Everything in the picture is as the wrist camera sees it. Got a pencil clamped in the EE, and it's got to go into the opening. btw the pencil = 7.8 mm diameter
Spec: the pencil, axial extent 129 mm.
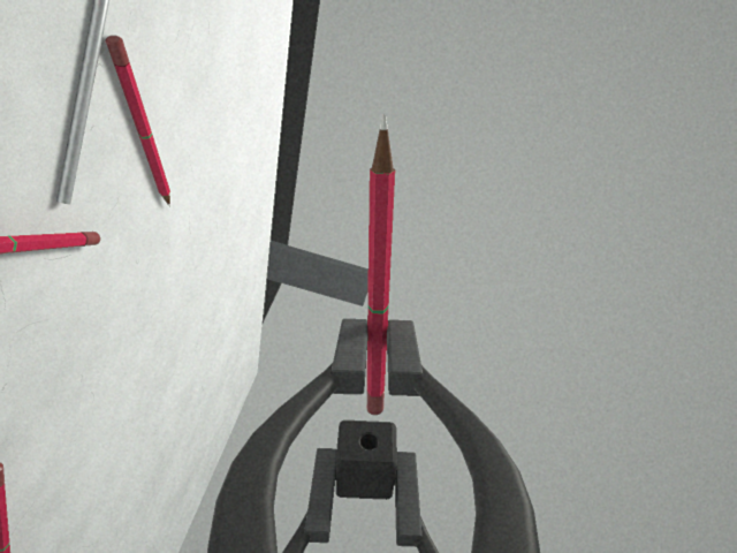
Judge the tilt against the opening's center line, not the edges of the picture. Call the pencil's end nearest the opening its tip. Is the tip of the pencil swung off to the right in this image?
Yes.

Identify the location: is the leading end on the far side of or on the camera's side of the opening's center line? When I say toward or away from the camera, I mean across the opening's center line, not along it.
far side

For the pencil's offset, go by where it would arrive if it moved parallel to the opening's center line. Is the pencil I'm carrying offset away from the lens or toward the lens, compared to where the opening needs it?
It's offset away from the lens.
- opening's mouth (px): [369, 440]
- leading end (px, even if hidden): [375, 409]
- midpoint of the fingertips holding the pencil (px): [377, 328]
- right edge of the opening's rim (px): [378, 441]
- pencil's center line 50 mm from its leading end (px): [377, 326]
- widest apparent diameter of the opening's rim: 18 px
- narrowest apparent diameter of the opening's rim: 16 px
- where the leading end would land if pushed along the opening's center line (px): [372, 437]
